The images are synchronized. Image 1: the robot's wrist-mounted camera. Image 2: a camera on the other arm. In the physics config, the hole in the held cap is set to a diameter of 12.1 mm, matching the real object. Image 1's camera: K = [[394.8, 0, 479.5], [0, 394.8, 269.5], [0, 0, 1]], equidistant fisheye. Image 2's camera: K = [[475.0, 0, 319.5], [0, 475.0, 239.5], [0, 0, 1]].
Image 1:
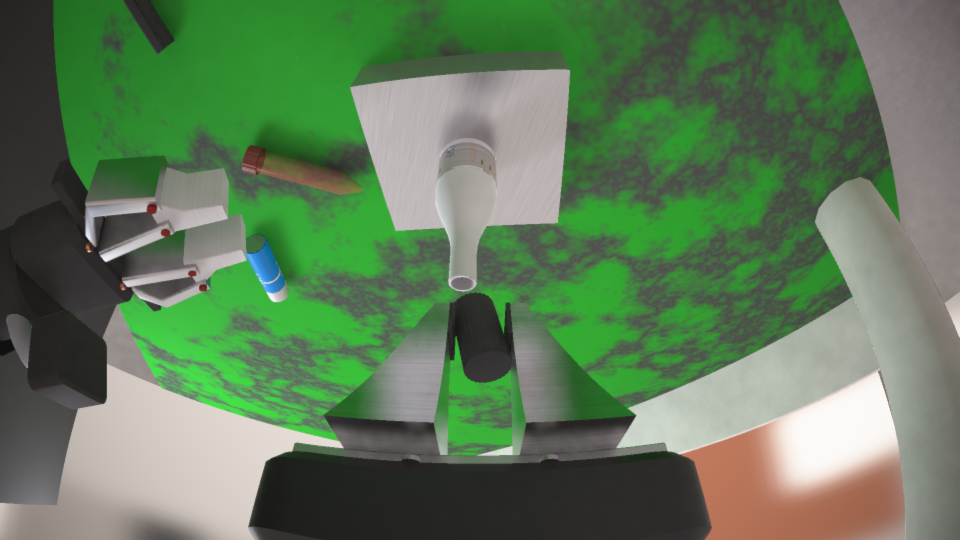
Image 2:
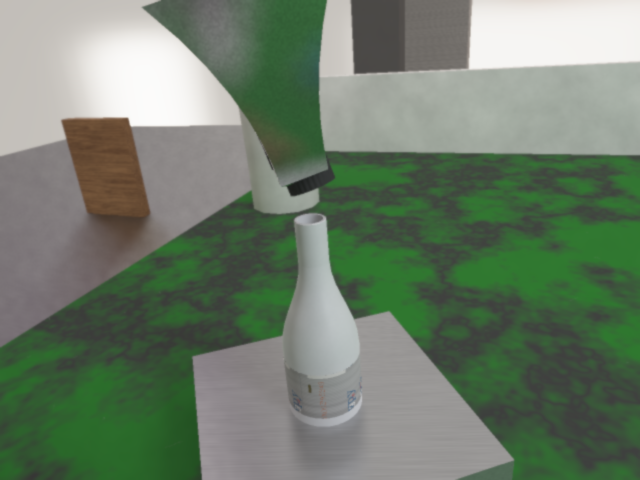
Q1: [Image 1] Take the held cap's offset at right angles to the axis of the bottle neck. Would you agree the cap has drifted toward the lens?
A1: No
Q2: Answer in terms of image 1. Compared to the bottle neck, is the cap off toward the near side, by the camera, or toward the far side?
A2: Toward the far side, 2.5 mm.
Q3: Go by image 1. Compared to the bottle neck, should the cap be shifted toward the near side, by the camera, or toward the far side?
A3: Toward the near side, 2.5 mm.
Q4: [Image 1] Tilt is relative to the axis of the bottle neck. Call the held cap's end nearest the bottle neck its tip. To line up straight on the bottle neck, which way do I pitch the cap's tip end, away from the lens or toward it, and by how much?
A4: Toward the lens, 17°
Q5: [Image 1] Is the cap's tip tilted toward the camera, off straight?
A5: No.
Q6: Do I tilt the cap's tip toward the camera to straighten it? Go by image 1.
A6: Yes.
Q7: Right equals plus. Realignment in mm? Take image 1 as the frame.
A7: -4.3 mm
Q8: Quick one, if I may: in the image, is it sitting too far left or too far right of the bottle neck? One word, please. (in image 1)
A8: right
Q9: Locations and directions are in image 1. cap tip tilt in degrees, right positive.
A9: -11
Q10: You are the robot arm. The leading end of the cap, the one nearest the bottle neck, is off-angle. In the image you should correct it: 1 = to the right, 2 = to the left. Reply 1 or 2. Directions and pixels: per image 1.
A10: 1
